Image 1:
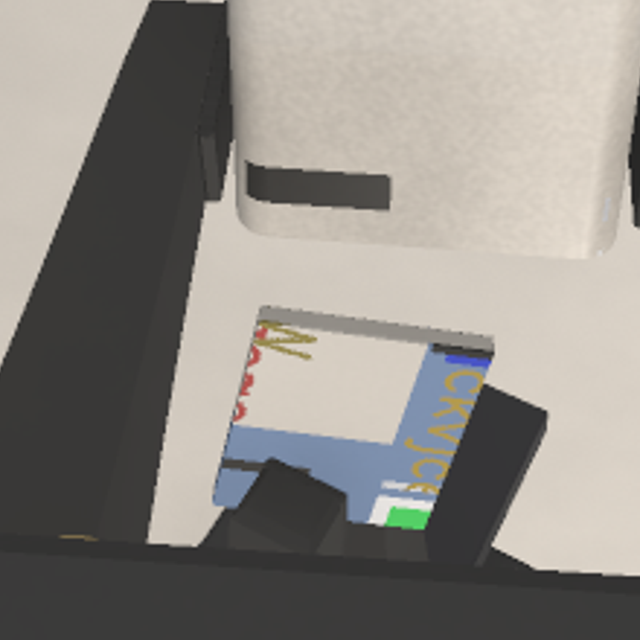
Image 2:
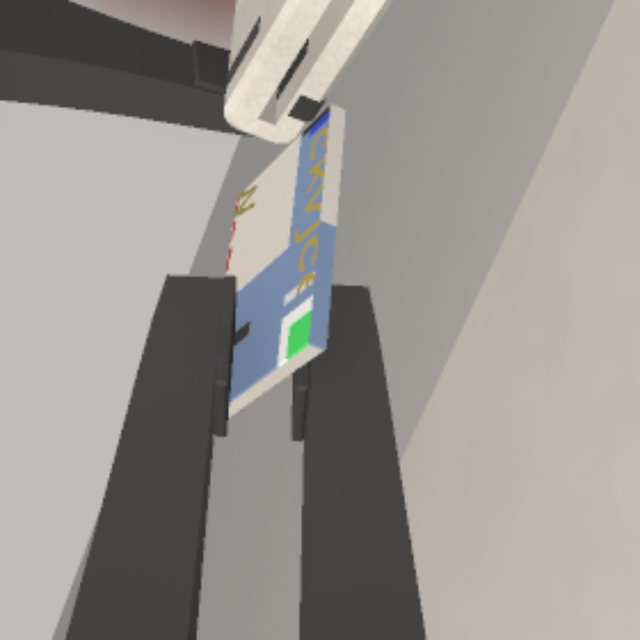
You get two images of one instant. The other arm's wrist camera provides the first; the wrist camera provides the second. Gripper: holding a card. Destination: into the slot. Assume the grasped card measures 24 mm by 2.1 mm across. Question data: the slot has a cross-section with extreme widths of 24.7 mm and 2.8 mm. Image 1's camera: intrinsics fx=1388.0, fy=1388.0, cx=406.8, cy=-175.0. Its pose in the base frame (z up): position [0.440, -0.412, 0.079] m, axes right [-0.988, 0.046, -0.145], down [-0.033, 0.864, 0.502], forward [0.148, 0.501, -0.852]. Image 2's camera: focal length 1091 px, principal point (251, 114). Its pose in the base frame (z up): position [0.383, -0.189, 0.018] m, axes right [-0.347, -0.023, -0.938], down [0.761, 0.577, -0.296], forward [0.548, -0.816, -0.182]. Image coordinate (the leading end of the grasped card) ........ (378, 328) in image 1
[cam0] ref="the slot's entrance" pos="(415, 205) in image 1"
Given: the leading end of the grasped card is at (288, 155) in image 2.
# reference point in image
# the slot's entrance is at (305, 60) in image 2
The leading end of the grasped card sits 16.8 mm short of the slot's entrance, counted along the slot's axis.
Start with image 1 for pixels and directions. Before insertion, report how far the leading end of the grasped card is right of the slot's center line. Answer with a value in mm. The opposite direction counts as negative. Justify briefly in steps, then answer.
Leading end at (378, 328), slot at (415, 205)
Gap along the axis ≈ 16.8 mm
Pushed straight in, it lands at (382, 207)
Its miss has a component of 33.4 px left
Scale that way ≈ 10.62 px/mm
Offset = 33.4 / 10.62 = 3.1 mm
Answer: -3.1

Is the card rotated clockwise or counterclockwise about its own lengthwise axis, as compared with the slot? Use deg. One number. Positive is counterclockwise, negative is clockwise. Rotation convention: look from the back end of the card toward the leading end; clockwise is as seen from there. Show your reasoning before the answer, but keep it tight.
Across its leading end, its midline runs from (260, 312) to (494, 344)
Matched to the slot, that would run from (261, 304) to (494, 352)
So it's rolled about 5° clockwise
Answer: -5

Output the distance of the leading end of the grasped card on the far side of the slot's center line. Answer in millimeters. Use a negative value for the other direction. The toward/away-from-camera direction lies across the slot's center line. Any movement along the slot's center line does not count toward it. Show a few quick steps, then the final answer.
Image 1: leading end at (378, 328), slot at (415, 205)
Image 2: leading end at (288, 155), slot at (305, 60)
Let g be the gap along the axis, d the offset away from image 1's camera, and s the offset to the right in image 1
s ≈ -3.1 mm
In image 1 it looks 12.0 mm out along the axis: 0.7 g - 0.72 d - 0.01 s = 12.0
In image 2 it looks 12.1 mm out along the axis: 0.6 g + 0.37 d - 0.71 s = 12.1
Solving: g = 16.7 mm, d = -0.4 mm
Answer: -0.4

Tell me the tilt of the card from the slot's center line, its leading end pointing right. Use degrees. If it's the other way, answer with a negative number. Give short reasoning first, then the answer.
Leading end at (378, 328)
20 mm back along its center line: (339, 446)
If it were straight, that would be at (374, 453)
The difference has a component of 35.1 px left
At about 9.29 px/mm, that's 35.1 / 9.29 = 3.8 mm
Its back end leans asin(3.8 / 20) = 11° that way, so its leading end points right
Answer: 11

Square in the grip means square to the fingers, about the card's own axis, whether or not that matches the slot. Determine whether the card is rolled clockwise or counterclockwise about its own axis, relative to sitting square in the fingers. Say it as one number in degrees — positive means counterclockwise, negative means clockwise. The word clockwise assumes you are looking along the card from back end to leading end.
-27

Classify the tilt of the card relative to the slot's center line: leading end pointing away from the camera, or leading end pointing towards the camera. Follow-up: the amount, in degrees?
Towards, 1°
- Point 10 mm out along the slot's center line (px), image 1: (412, 279)
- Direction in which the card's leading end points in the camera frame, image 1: [0.22, -0.82, -0.52]
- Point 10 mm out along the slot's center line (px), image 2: (304, 106)
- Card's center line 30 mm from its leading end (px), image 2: (261, 371)
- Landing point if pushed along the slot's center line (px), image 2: (291, 75)
